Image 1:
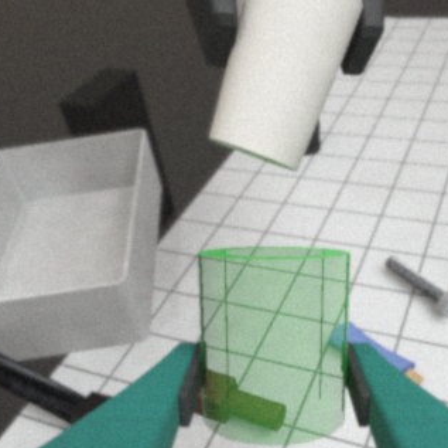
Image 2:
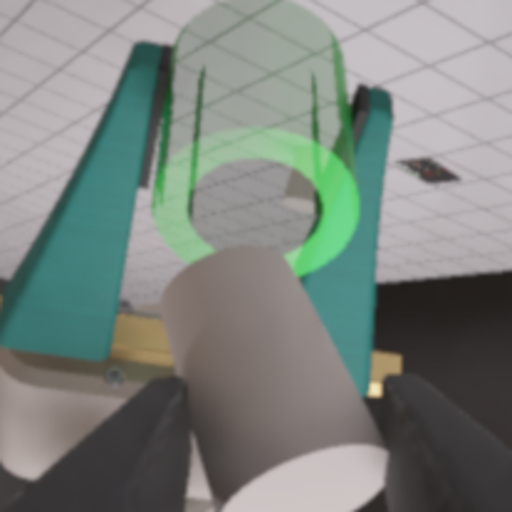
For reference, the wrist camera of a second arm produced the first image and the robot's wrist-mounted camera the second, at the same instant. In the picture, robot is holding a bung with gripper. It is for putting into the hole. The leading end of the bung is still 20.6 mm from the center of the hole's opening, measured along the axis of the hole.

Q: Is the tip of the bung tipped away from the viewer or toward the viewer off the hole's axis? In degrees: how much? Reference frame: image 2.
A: toward, 5 deg
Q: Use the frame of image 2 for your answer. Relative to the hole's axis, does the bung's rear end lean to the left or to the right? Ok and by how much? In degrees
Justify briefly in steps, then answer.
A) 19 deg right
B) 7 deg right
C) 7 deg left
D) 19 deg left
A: Tip at (227, 293)
30 mm back along its center line: (298, 472)
If it were straight, that would be at (219, 472)
The difference has a component of 79.1 px to the right
At about 8.05 px/mm, that's 79.1 / 8.05 = 9.8 mm
Its rear end leans asin(9.8 / 30) = 19° that way, so its tip points to the left
=> A
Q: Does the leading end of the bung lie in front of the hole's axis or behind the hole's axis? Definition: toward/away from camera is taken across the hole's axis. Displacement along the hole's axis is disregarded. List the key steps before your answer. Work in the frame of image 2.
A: Image 2: tip at (227, 293), hole at (255, 211)
Image 1: tip at (253, 154), hole at (274, 252)
Let g be the gap along the axis, d the offset away from image 2's camera, and s the offset to the right in image 2
s ≈ -4.0 mm
In image 2 it looks 11.8 mm out along the axis: 0.67 g + 0.74 d + 0.01 s = 11.8
In image 1 it looks 20.6 mm out along the axis: 1.0 g - 0.08 d + 0.02 s = 20.6
Solving: g = 20.5 mm, d = -2.5 mm
=> in front
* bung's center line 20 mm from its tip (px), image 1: (285, 57)
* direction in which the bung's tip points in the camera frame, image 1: [-0.34, 0.91, 0.25]
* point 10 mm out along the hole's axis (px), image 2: (254, 255)
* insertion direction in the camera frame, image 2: [-0.01, -0.74, 0.67]
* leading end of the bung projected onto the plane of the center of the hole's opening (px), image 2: (230, 198)
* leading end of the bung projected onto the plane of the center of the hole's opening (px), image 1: (254, 251)
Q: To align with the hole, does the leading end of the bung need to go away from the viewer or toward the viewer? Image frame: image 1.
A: toward
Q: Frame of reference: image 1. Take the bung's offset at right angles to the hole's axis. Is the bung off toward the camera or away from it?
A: away
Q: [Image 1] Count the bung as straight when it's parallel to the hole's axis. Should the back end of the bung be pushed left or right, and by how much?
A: Left, 20°
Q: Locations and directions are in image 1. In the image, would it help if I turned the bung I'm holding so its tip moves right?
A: Yes
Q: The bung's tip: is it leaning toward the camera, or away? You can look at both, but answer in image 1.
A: away
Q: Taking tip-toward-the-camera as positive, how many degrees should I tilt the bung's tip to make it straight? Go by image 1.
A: 2 degrees
